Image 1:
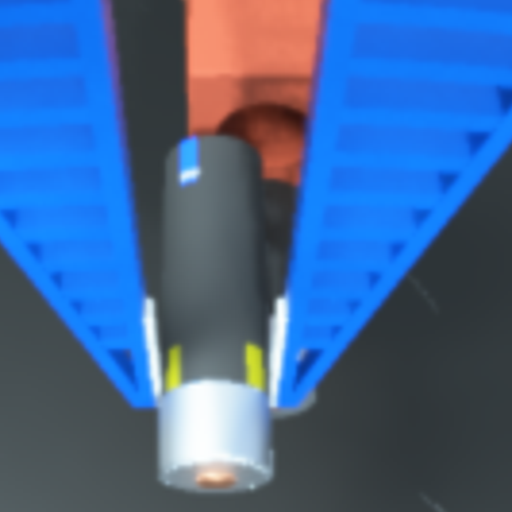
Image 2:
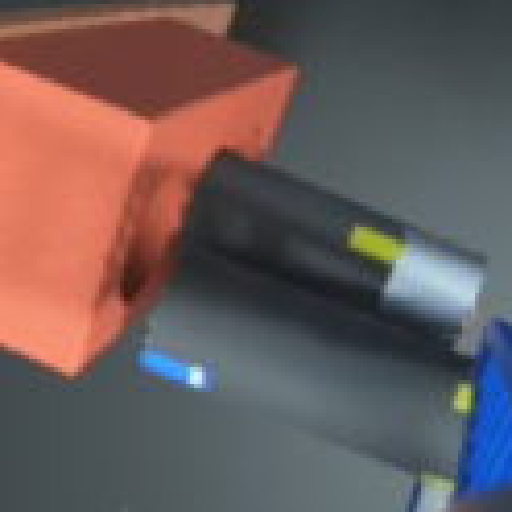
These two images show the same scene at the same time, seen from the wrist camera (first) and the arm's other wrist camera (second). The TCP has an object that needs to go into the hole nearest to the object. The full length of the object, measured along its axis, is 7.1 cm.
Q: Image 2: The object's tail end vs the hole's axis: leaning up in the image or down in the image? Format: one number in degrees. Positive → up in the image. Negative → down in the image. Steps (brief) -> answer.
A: Leading end at [166, 307]
50 mm back along its center line: [457, 421]
If it were straight, that would be at [456, 427]
The difference has a component of 5.1 px up in the image
At about 6.27 px/mm, that's 5.1 / 6.27 = 0.8 mm
Its tail end leans asin(0.8 / 50) = 1° that way, so its leading end points down in the image
Final answer: +1
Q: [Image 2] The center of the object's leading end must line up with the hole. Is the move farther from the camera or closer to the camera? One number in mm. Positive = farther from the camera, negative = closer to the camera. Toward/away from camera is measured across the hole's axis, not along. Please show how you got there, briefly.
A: Image 2: leading end at [166, 307], hole at [152, 238]
Image 1: leading end at [214, 164], hole at [266, 136]
Let g be the gap along the axis, d the offset away from image 2's camera, and s the offset downward in image 2
s ≈ 8.9 mm
In image 2 it looks 6.4 mm out along the axis: 0.97 g + 0.23 d - 0.01 s = 6.4
In image 1 it looks -11.2 mm across the axis (right is positive): -0.43 d - 0.9 s = -11.2
Solving: g = 4.9 mm, d = 7.4 mm
Final answer: -7.4
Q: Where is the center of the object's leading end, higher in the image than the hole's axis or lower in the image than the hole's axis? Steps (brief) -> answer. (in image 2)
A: Leading end at [166, 307], hole at [152, 238]
Gap along the axis ≈ 4.9 mm
Pushed straight in, it lands at [139, 295]
Its miss has a component of 57.7 px down in the image
Scale that way ≈ 6.47 px/mm
Offset = 57.7 / 6.47 = 8.9 mm
Final answer: lower
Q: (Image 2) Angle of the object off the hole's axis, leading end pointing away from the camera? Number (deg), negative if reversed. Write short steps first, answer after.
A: If it were straight, the object would be seen about 79° from end-on
It's seen about 80° from end-on
Its tail end leans 80 - 79 = 1° farther from the camera, so its leading end points closer to the camera
Final answer: -1
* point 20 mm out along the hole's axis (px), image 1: [269, 211]
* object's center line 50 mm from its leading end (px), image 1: [215, 377]
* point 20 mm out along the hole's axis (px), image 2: [270, 287]
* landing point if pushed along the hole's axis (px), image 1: [214, 146]
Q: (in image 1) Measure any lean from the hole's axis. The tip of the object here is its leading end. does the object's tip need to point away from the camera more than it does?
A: yes
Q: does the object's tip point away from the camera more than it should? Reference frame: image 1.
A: no
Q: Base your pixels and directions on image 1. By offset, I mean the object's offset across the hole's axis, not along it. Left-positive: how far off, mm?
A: 11.1 mm
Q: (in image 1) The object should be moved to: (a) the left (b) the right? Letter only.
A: b
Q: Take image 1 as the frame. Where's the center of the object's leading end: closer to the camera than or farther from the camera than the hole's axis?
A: farther
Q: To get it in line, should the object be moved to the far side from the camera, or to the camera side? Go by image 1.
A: To the camera side, 3.2 mm.
